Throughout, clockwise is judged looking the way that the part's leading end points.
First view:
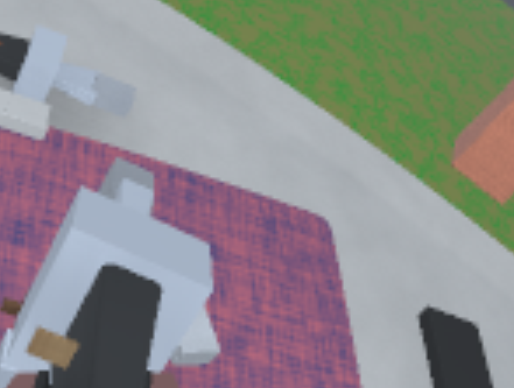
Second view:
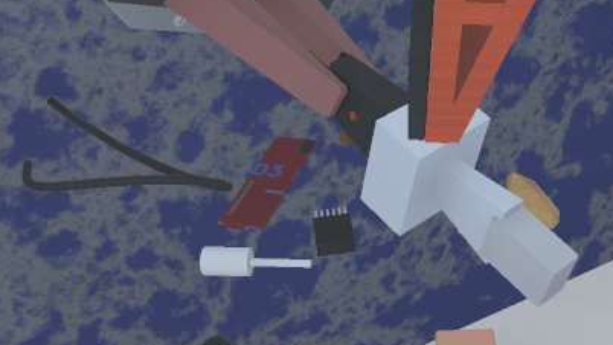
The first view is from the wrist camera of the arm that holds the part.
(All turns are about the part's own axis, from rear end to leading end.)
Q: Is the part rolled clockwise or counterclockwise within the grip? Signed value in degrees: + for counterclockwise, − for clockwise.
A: -28
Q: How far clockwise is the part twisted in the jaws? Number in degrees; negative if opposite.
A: 28
